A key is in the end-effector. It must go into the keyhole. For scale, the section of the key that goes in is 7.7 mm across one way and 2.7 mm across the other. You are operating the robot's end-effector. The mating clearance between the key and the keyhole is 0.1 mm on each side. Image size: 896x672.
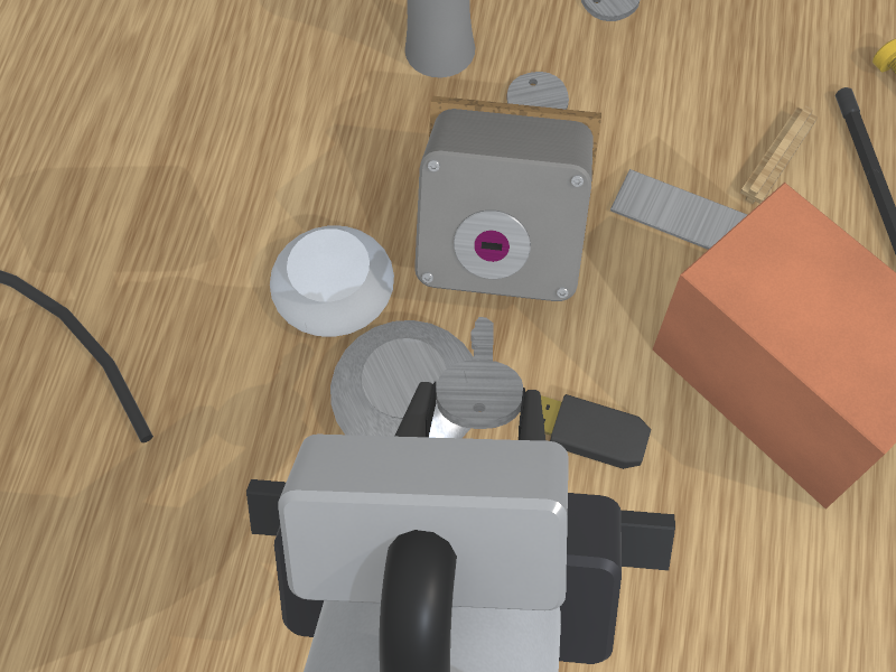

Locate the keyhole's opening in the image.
(491, 246)
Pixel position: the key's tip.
(482, 320)
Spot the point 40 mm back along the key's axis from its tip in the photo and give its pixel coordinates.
(479, 402)
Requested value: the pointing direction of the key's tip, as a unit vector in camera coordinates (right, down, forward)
[0.04, -0.66, 0.75]
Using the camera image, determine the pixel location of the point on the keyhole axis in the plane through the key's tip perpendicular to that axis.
(477, 322)
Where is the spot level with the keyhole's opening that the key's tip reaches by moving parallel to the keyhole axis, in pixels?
(496, 243)
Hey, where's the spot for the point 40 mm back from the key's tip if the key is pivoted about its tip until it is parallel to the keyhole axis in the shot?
(470, 387)
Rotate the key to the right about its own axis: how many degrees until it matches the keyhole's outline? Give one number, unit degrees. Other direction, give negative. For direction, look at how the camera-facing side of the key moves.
3
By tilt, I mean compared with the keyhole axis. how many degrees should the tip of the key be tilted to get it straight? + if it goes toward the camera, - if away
-8°
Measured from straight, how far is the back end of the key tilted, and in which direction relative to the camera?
8°, away from the camera
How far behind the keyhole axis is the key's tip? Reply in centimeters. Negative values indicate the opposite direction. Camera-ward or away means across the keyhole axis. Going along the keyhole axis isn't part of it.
-0.1
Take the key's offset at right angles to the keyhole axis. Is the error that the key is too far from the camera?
No
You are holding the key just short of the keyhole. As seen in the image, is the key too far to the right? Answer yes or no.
Yes
